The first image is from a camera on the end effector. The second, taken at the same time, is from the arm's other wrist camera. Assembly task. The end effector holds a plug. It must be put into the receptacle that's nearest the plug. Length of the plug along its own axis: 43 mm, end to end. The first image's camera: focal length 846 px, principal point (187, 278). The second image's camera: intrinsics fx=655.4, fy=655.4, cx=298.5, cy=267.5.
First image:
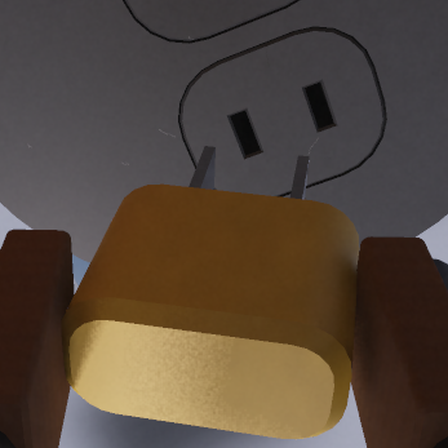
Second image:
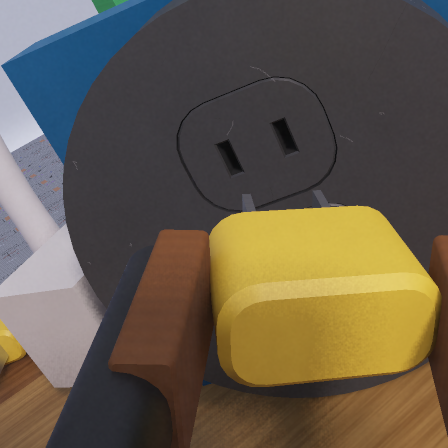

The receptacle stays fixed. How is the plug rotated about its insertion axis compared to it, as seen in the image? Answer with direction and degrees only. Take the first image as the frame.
clockwise 23 degrees
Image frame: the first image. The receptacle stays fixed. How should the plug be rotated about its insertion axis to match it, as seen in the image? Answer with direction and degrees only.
counterclockwise 23 degrees
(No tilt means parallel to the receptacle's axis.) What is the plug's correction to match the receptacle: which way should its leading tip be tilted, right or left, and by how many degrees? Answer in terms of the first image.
Left, 11 degrees
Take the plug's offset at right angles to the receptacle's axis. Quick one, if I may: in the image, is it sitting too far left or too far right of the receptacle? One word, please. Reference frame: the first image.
left
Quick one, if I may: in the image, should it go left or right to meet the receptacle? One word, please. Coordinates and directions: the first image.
right
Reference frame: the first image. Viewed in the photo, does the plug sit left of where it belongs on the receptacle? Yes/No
Yes
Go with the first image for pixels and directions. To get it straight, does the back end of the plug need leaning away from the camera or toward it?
Toward the camera
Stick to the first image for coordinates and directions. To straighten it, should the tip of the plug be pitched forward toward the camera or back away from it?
The tip should be pitched back away from the camera.
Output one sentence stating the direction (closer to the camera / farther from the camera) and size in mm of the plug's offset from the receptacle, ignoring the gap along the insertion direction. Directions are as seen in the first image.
The plug is 3.2 mm closer to the camera.
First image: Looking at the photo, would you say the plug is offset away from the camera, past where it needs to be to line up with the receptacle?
No
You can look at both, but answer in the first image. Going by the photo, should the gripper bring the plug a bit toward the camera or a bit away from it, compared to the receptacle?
A bit away from the camera, 3.2 mm.
